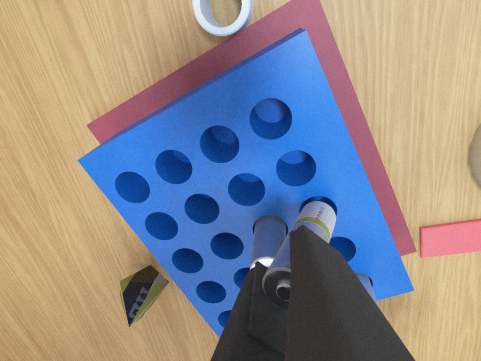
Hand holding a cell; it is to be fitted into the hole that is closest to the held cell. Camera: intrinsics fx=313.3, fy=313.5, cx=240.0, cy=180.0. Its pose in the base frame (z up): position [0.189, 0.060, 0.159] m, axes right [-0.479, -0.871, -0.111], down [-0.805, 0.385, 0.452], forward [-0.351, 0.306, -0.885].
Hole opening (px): [318, 212]
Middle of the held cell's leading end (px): [318, 216]
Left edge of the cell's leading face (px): [301, 217]
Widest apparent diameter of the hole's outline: 38 px
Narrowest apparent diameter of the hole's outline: 31 px
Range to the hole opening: 14.1 cm
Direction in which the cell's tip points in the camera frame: [0.40, -0.31, 0.86]
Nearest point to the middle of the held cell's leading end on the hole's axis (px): [319, 219]
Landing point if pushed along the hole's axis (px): [317, 209]
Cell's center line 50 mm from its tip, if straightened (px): [338, 317]

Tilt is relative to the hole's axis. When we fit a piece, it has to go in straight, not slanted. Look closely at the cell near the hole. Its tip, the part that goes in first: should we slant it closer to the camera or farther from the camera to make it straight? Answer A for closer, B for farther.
A

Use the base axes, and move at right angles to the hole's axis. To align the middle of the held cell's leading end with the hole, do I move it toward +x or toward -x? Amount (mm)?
-x, 1 mm

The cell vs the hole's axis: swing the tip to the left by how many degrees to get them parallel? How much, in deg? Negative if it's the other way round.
+15

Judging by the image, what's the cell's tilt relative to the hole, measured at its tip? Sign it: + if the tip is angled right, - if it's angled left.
15°

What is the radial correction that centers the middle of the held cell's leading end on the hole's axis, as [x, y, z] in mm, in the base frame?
[-1.5, 0.2, 0.0]

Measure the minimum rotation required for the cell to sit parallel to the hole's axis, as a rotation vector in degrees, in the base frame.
[12, -14, 0]

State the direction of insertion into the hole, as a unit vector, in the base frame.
[0.00, 0.00, -1.00]

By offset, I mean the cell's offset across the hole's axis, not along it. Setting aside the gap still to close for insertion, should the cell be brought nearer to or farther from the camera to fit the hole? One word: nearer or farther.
farther

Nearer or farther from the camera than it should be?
nearer
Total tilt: 18 degrees
